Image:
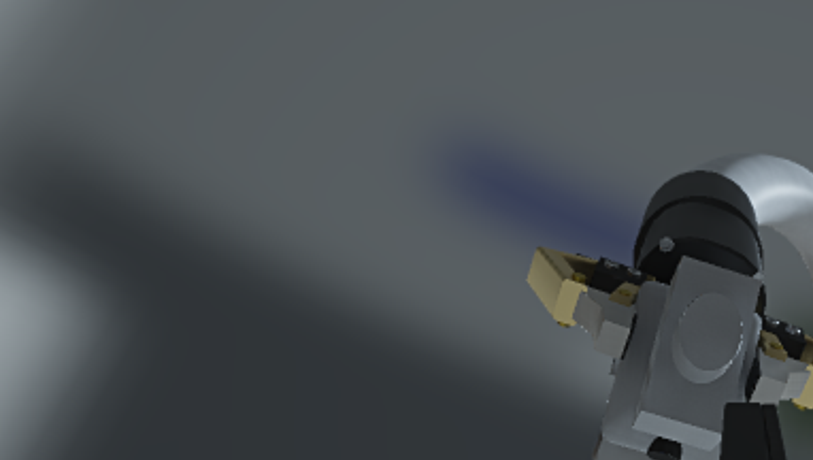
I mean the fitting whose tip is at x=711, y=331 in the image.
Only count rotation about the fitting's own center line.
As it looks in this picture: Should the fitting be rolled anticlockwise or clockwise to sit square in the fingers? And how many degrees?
Clockwise, 3°
